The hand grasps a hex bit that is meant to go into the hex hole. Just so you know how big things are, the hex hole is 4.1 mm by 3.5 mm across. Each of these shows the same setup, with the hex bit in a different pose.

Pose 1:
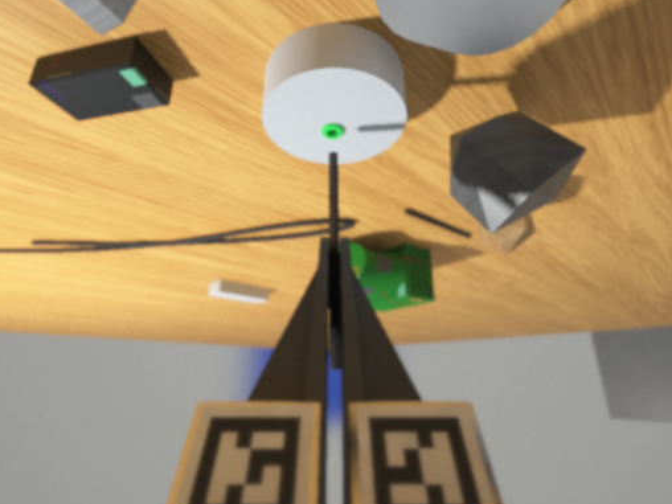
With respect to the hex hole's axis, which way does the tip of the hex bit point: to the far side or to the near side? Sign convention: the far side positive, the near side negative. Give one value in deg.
0
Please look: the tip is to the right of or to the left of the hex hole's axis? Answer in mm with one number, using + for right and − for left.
0
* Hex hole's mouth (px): (332, 133)
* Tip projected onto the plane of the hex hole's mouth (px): (333, 133)

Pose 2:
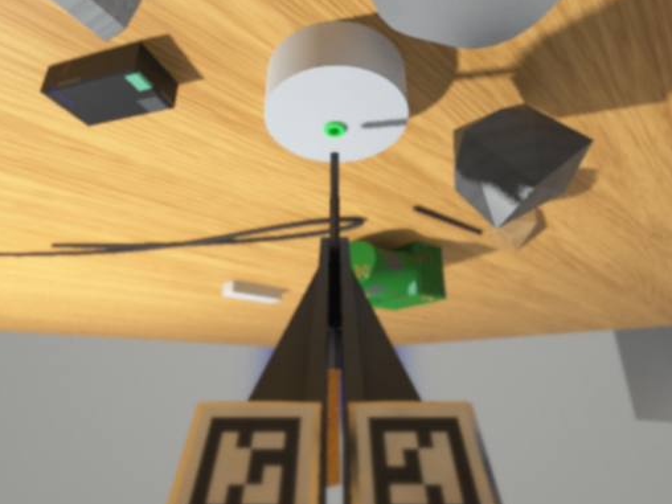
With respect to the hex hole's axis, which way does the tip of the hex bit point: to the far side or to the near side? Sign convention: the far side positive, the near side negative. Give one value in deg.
0
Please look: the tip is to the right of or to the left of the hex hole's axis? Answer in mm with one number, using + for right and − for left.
0
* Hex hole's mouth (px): (334, 131)
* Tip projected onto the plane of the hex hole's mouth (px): (334, 131)

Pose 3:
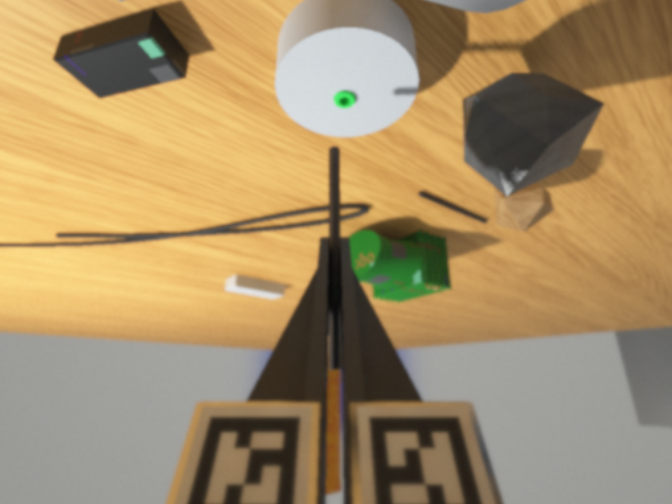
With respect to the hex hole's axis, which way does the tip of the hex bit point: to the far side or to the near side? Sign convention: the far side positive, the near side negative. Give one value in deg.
-7
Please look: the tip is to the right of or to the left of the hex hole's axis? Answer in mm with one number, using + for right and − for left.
-3
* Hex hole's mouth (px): (344, 101)
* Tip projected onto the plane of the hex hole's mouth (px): (334, 100)

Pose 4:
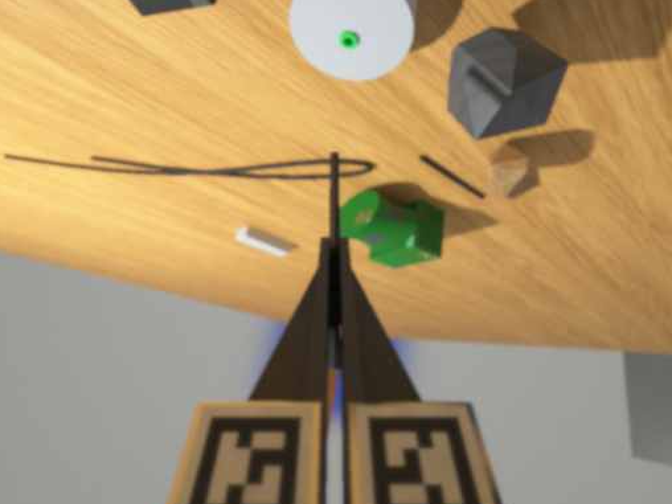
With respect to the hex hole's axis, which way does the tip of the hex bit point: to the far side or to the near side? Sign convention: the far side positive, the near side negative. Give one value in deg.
2
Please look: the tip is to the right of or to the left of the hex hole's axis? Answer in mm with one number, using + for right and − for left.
2
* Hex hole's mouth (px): (348, 41)
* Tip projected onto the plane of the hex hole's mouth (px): (356, 34)

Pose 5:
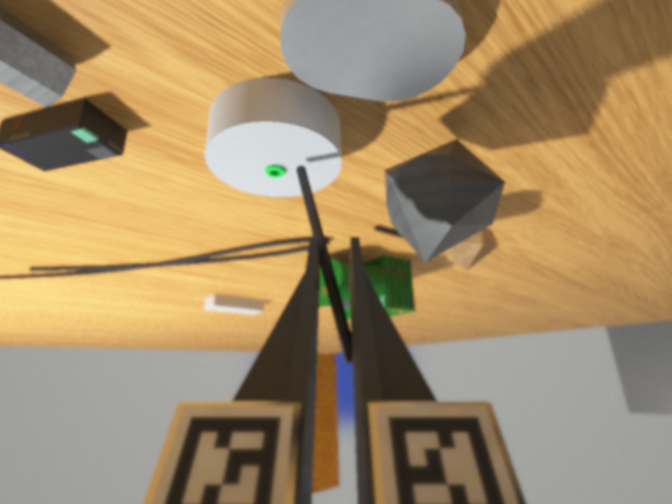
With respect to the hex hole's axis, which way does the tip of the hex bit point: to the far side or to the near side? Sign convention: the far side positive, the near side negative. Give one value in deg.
13
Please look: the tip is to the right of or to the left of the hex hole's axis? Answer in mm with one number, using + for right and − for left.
8
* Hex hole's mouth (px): (274, 173)
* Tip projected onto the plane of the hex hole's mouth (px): (300, 164)
